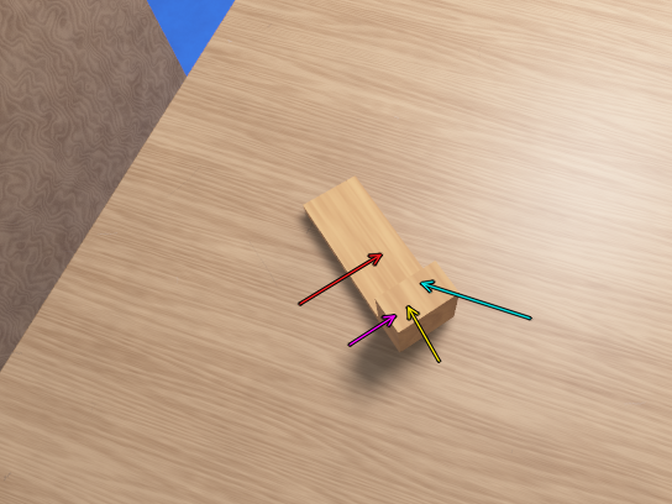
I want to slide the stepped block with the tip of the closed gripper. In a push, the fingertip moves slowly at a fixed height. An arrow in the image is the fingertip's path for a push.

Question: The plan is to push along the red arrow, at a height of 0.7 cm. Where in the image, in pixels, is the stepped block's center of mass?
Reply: (392, 277)

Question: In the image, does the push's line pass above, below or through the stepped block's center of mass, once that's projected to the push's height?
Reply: Above it

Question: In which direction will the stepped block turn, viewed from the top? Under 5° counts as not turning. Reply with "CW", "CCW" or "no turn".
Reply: CW
